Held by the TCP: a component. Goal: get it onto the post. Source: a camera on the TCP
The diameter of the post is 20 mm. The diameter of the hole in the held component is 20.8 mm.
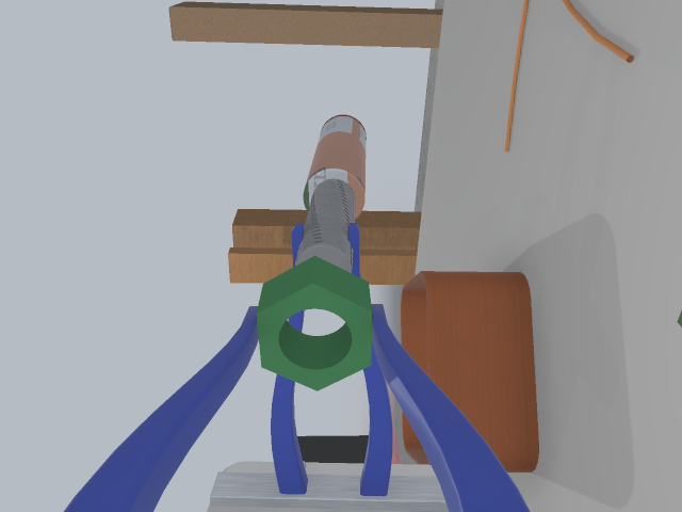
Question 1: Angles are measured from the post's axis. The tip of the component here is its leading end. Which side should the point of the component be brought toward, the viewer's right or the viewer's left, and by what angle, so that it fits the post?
The viewer's right, 3°
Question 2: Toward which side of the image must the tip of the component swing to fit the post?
Right
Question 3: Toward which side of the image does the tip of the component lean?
Left
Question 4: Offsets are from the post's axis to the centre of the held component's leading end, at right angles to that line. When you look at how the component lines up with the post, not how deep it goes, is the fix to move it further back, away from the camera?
No
